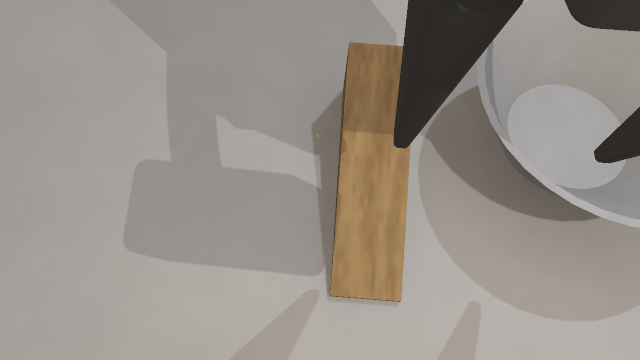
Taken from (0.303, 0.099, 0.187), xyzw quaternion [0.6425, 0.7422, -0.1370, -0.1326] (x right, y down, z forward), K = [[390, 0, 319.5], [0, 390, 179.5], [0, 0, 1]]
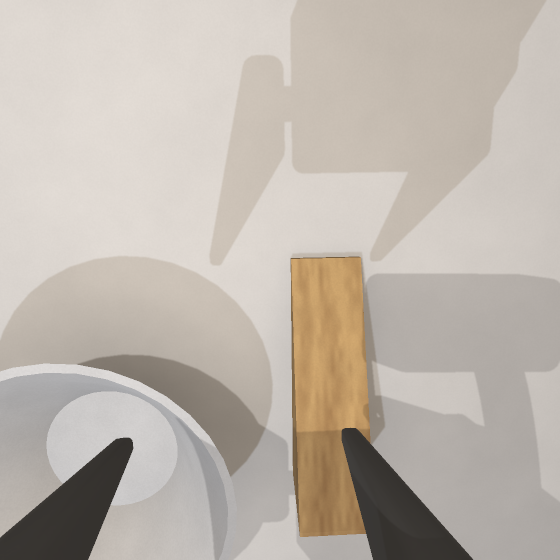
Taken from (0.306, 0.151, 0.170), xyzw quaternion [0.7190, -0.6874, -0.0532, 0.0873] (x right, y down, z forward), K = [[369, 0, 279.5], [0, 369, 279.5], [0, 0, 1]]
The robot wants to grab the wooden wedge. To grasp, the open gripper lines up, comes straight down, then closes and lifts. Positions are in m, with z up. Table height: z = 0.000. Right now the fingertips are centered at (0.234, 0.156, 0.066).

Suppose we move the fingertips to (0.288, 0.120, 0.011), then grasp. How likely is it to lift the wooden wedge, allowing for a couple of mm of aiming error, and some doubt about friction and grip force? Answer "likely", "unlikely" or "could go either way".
unlikely

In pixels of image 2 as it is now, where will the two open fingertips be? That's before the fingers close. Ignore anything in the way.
(258, 252) and (407, 248)

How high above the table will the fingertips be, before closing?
0.011 m
